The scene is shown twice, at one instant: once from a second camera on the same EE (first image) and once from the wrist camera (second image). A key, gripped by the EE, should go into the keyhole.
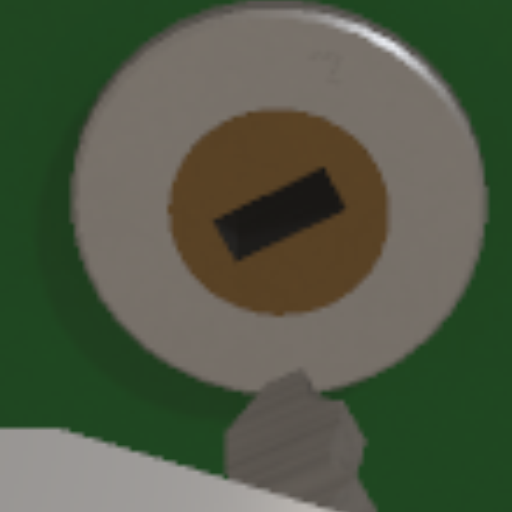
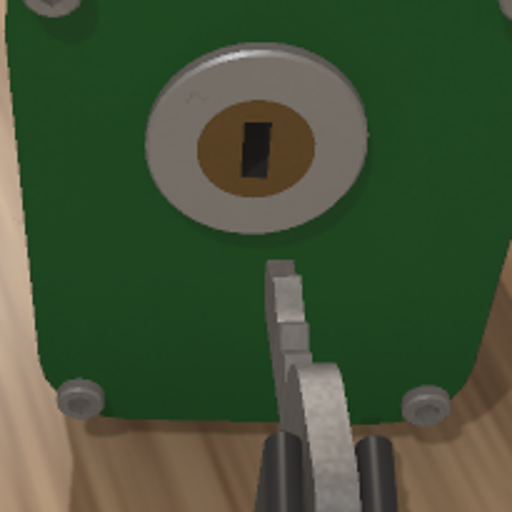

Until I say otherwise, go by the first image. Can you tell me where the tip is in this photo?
(295, 394)
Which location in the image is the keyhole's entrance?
(279, 214)
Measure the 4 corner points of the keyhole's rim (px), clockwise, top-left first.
(211, 220), (323, 166), (347, 209), (235, 262)
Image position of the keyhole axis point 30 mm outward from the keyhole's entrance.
(274, 471)
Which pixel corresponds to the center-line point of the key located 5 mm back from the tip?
(299, 446)
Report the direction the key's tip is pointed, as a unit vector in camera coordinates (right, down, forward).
[-0.06, -0.68, 0.73]
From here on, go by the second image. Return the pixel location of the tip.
(278, 267)
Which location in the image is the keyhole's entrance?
(255, 150)
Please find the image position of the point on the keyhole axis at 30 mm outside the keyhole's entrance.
(259, 348)
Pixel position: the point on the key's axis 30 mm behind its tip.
(312, 496)
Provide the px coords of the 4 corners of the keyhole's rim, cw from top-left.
(244, 122), (271, 122), (267, 178), (240, 177)
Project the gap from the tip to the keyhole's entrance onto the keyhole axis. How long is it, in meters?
0.0185 m
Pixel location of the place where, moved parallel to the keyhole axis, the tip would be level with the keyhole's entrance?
(275, 150)
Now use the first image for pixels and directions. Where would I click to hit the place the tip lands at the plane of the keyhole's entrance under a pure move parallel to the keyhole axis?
(296, 244)
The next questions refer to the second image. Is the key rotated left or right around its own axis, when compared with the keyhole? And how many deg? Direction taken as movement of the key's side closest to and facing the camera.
Right, 1°
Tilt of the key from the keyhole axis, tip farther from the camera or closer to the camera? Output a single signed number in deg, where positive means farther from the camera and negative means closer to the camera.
-1
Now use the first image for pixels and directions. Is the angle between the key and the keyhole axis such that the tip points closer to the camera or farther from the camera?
Closer
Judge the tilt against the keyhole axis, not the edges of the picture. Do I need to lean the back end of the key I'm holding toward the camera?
Yes.
